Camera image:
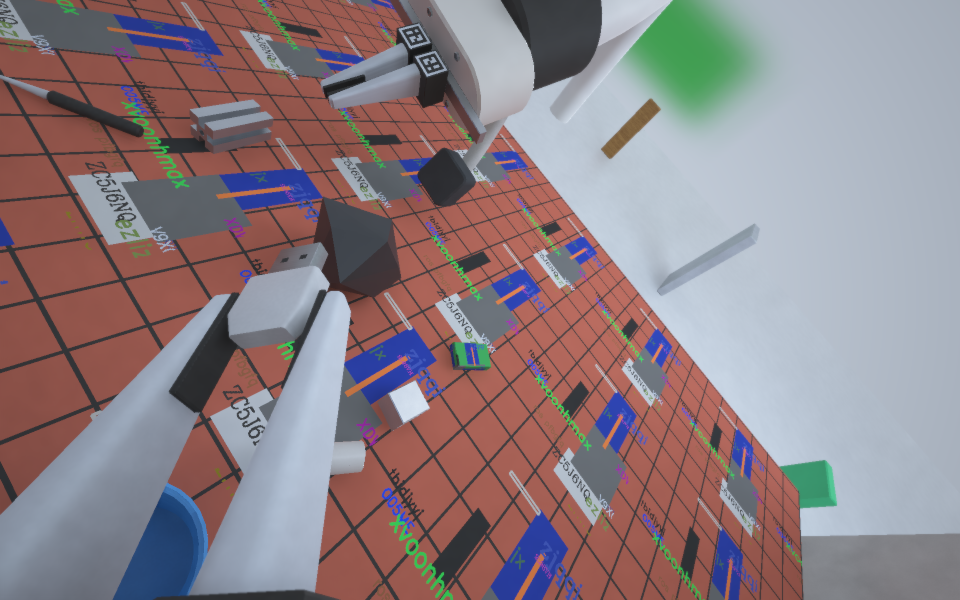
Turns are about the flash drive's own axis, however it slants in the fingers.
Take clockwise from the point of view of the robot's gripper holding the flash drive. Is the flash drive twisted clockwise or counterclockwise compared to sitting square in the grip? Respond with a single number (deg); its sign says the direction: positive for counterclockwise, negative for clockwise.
11
